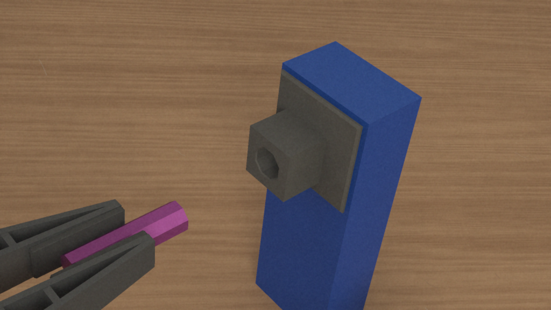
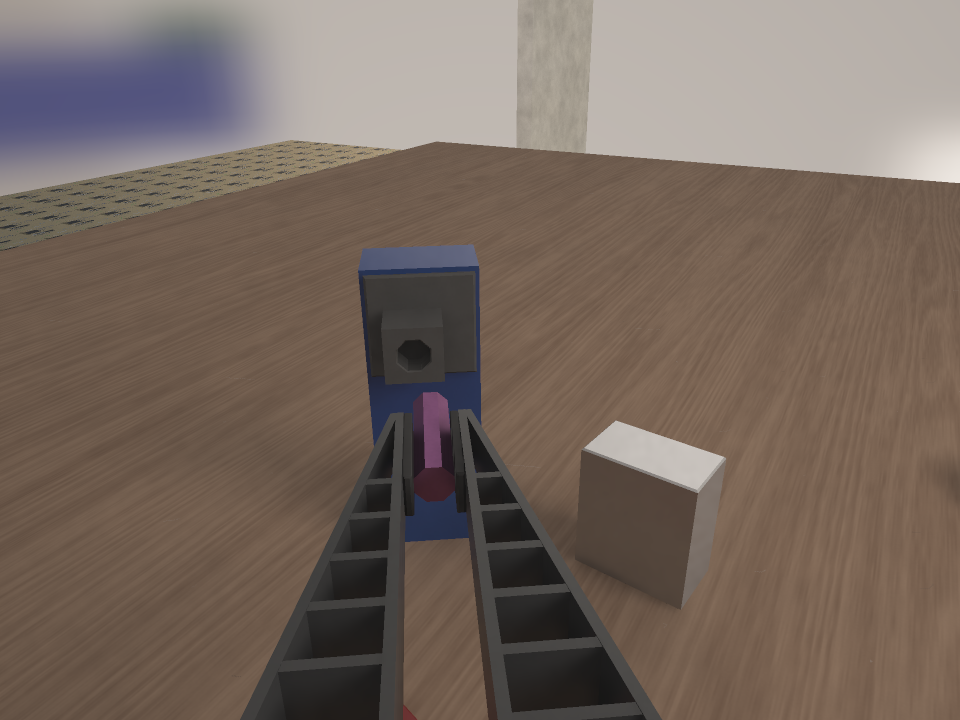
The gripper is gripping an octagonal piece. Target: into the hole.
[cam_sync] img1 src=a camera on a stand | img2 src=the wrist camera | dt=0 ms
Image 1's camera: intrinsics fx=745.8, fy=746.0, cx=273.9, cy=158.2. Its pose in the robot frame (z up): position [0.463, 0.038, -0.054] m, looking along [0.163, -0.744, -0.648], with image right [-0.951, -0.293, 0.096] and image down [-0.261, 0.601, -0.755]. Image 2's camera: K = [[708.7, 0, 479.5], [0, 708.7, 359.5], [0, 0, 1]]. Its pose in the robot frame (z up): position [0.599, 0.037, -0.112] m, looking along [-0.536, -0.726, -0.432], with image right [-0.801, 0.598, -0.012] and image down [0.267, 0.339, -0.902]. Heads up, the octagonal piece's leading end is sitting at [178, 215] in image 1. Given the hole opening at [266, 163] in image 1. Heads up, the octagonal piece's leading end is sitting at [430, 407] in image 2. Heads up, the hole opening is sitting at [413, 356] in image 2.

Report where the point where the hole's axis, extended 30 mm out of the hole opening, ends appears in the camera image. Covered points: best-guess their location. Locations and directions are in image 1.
[186, 204]

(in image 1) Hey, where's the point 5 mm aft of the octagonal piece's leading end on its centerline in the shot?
[163, 223]

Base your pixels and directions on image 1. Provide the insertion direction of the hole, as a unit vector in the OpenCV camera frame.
[0.75, -0.37, 0.55]

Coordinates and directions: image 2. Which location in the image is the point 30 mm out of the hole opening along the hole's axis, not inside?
[413, 405]

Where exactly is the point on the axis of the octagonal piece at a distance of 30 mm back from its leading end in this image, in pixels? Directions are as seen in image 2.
[434, 476]

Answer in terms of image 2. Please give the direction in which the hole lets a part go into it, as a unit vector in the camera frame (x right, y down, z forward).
[-0.09, -0.43, 0.90]

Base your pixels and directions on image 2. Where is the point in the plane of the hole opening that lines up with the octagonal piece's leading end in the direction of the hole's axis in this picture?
[427, 348]

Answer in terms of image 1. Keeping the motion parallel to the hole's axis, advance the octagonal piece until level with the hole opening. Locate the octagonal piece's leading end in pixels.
[276, 166]

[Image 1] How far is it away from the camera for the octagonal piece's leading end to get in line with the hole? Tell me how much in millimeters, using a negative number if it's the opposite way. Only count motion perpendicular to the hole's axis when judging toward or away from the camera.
4.5
